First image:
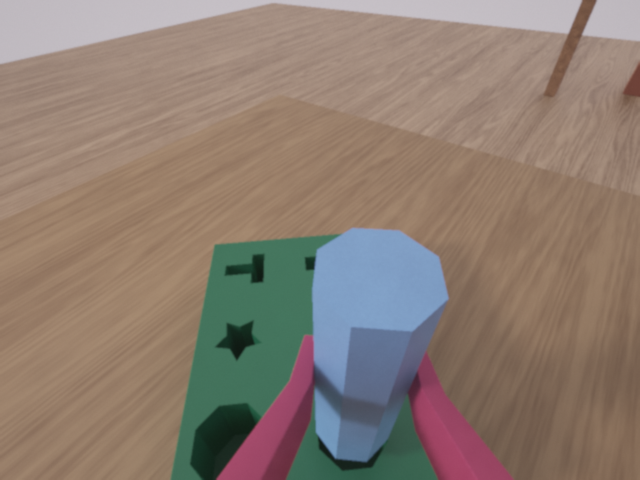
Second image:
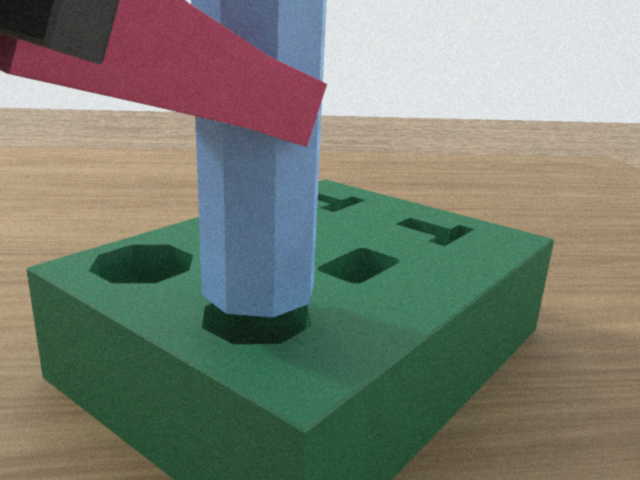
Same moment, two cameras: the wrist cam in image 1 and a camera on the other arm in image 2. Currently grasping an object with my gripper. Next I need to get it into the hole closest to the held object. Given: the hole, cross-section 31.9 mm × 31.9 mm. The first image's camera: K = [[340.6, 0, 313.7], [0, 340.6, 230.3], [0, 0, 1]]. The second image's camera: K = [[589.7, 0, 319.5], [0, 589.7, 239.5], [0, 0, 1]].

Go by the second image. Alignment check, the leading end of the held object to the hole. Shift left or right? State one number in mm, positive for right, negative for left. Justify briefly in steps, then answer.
Leading end at [259, 288], hole at [256, 316]
Gap along the axis ≈ 8.9 mm
Pushed straight in, it lands at [259, 314]
Its miss has a component of 2.4 px right
Scale that way ≈ 3.31 px/mm
Offset = 2.4 / 3.31 = 0.7 mm
Final answer: -0.7

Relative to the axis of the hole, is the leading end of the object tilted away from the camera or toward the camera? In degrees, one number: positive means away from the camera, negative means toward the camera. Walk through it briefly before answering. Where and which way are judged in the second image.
Leading end at [259, 288]
50 mm back along its center line: [260, 121]
If it were straight, that would be at [261, 120]
The difference has a component of 1.0 px toward the camera
At about 0.69 px/mm, that's 1.0 / 0.69 = 1.4 mm
Its top leans asin(1.4 / 50) = 2° that way, so its leading end points away from the camera
Final answer: 2

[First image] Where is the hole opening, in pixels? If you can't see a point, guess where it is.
[351, 429]

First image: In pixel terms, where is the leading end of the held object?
[351, 419]

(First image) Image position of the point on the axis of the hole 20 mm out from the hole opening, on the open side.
[353, 412]

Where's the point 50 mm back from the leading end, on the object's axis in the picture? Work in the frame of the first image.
[360, 370]

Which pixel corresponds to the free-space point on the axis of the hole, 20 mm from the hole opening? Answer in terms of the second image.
[257, 255]

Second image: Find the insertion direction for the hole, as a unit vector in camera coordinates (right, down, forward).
[-0.05, 0.93, 0.37]

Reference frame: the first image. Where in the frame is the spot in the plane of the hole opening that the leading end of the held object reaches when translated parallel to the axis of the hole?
[350, 426]

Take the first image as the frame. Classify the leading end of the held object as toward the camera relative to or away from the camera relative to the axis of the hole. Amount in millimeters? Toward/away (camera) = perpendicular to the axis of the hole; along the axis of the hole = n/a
away, 1.0 mm

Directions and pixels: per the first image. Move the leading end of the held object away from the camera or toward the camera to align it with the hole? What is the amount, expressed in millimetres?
toward, 1.0 mm

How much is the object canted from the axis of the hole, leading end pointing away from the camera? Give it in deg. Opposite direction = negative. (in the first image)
1

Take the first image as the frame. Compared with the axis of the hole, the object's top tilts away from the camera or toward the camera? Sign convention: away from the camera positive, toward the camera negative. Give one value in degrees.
-1
